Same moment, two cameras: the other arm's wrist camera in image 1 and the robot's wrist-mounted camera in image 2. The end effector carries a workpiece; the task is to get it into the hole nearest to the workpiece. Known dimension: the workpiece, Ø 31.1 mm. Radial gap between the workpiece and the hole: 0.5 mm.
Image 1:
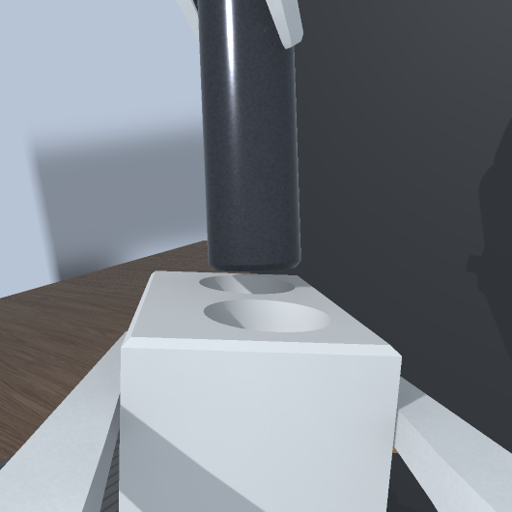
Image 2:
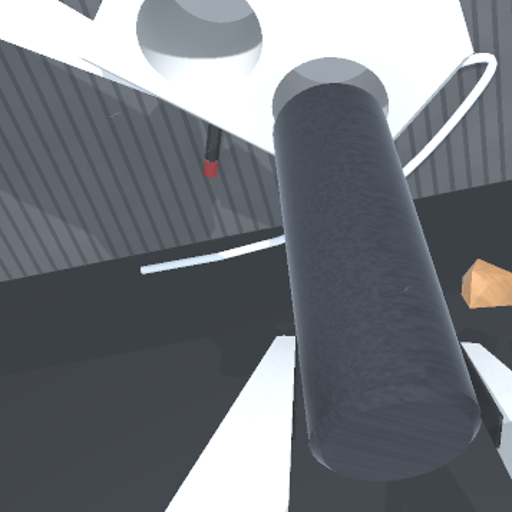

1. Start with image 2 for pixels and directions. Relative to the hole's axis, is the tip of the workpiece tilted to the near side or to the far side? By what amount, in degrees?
0°
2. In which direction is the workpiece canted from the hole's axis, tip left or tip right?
left
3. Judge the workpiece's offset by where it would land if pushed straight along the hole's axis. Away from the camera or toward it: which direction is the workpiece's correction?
Toward the camera.
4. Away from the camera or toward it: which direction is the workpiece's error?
Away from the camera.
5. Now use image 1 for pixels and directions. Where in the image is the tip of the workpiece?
(254, 268)
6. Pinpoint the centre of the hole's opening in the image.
(246, 283)
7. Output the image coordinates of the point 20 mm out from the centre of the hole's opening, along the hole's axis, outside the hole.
(249, 224)
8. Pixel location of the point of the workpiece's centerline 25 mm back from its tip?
(251, 194)
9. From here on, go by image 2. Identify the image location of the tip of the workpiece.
(328, 128)
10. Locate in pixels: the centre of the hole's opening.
(330, 109)
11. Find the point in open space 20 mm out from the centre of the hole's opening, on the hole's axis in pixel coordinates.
(330, 153)
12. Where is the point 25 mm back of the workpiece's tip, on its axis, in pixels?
(341, 187)
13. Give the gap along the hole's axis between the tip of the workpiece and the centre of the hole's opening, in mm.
5
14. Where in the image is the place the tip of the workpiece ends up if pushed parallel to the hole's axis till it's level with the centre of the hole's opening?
(328, 117)
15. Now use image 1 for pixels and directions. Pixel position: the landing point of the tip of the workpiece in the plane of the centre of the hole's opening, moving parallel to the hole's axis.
(253, 283)
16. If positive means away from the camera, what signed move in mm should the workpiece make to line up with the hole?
-2 mm
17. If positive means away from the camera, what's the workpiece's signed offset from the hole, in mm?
+2 mm
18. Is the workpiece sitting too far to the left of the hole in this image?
No
